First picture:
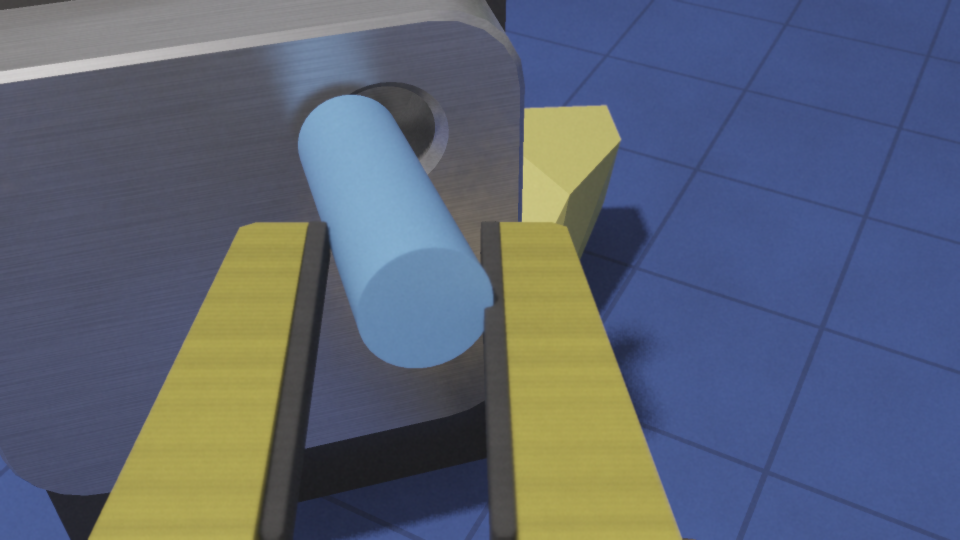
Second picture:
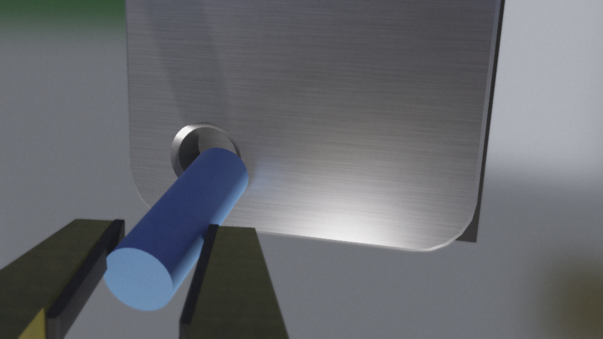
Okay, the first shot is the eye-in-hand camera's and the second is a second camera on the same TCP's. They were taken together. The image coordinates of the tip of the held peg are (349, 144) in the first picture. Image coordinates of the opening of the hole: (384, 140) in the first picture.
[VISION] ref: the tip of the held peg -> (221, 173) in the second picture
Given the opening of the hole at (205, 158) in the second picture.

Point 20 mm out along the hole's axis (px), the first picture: (420, 237)
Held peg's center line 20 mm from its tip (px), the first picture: (381, 214)
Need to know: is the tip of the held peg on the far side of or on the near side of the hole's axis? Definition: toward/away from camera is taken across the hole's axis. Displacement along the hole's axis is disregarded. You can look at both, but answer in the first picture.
Near side
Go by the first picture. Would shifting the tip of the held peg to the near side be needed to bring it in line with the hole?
No
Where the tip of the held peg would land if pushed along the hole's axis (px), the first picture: (345, 131)
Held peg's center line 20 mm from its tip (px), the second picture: (185, 219)
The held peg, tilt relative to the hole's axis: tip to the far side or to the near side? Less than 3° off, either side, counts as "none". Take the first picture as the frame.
Far side
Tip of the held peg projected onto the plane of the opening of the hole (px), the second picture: (225, 170)
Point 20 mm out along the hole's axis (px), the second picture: (168, 182)
